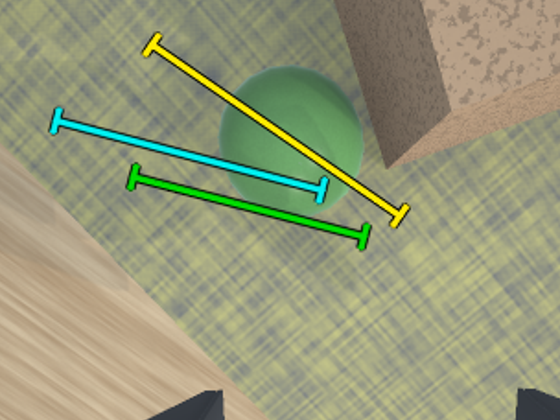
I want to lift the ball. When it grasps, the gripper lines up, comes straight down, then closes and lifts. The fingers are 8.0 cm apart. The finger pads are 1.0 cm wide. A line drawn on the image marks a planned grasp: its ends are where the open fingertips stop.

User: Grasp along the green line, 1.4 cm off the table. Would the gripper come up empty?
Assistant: Yes.
